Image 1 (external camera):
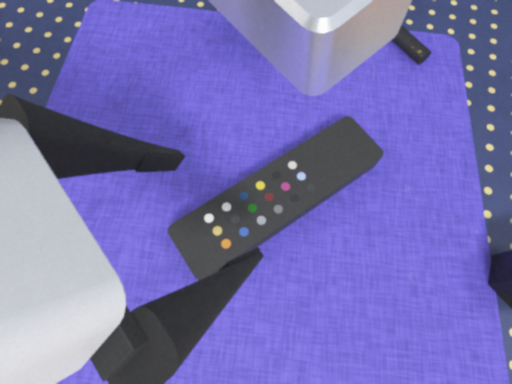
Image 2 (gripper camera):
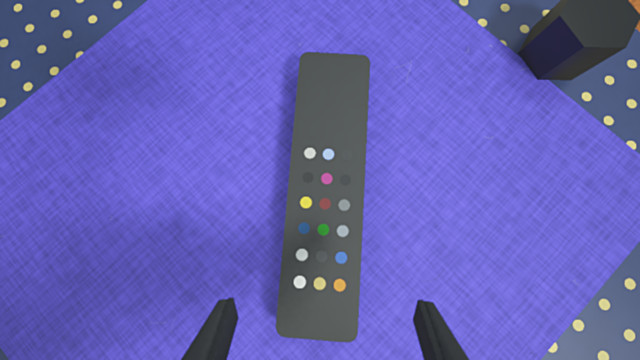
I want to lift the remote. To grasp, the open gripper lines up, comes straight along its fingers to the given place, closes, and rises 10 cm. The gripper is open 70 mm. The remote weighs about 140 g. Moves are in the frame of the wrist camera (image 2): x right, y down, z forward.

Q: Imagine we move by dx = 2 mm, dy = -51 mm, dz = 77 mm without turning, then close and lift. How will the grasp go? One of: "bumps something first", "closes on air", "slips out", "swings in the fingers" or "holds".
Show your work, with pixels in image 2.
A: Open fingertips: [273, 179] and [379, 179]
Their height above the table: 11 mm
Way in: clear.
The fingers overlap it by 16 mm from their tips.
Width at the pads: 49 mm
Once gripped, the pads press on it about 5° from head-on.
Weight: about 140 g
Center of mass: [326, 187]
The pads can hold that.
Answer: holds
